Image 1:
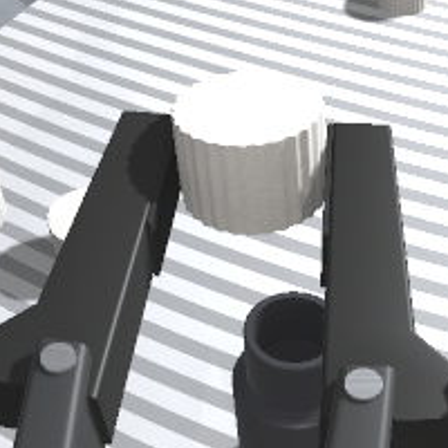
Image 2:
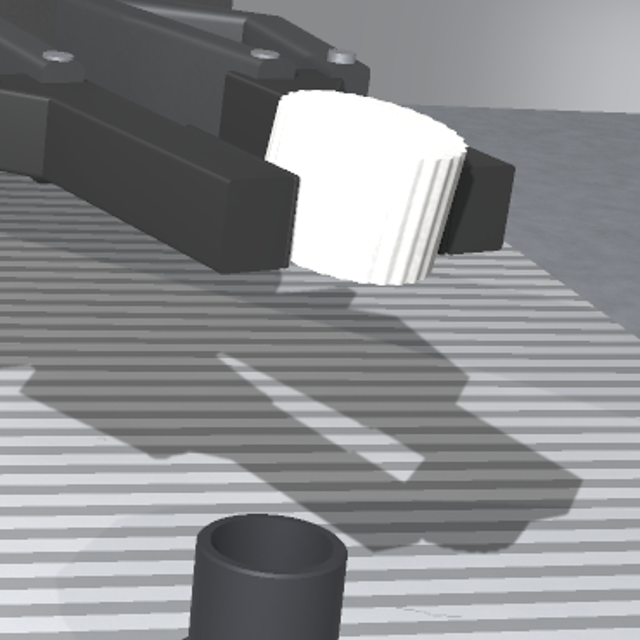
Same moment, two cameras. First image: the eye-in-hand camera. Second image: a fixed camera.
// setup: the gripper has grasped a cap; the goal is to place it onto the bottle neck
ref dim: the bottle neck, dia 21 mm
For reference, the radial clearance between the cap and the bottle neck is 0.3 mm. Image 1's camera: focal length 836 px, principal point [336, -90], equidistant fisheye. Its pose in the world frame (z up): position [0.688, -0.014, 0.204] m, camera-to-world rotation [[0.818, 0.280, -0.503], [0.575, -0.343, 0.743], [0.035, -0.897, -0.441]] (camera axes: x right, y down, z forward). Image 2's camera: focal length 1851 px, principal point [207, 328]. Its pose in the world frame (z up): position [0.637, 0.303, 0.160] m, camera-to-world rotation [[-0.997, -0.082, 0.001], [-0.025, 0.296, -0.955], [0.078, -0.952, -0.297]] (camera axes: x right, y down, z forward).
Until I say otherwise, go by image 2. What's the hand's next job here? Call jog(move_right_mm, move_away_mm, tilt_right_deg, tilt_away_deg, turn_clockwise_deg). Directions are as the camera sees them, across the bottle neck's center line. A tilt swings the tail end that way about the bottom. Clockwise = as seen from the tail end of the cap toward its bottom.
jog(-5.2, -4.4, -9, 5, 0)
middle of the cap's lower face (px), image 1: [255, 190]
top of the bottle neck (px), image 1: [294, 329]
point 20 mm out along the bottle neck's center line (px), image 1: [294, 270]
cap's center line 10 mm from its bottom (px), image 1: [250, 142]
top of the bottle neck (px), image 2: [272, 542]
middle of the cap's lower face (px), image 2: [340, 245]
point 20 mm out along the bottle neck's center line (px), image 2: [285, 406]
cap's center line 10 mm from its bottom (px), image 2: [359, 175]
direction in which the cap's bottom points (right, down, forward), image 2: [-0.22, 0.90, 0.39]
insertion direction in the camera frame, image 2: [-0.08, 0.95, 0.30]
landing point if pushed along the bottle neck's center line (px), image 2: [310, 534]
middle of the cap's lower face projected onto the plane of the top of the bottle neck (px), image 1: [260, 328]
